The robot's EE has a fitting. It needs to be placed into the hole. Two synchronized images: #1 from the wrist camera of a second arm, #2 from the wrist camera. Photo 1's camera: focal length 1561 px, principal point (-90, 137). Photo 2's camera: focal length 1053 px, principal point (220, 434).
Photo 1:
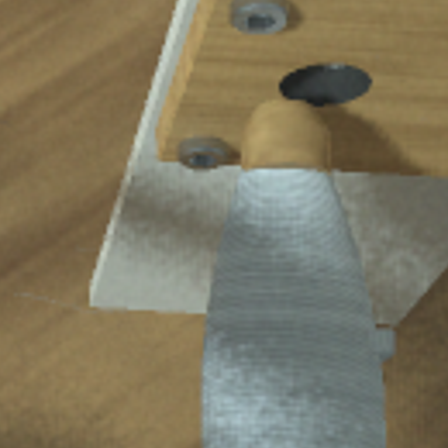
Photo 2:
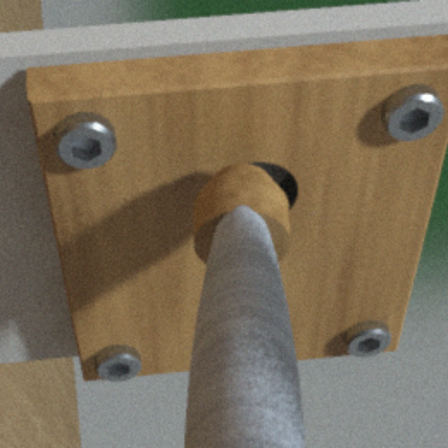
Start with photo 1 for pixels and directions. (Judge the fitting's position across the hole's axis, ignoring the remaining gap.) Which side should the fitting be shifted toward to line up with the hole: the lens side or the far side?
the lens side

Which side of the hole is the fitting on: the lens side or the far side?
the far side

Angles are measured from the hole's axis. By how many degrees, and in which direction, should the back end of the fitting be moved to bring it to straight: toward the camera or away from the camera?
7°, toward the camera

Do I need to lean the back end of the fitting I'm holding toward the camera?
Yes.

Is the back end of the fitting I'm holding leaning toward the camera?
No.

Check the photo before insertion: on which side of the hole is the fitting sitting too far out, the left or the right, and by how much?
The left, 5.1 mm

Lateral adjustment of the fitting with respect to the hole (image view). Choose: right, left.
Right
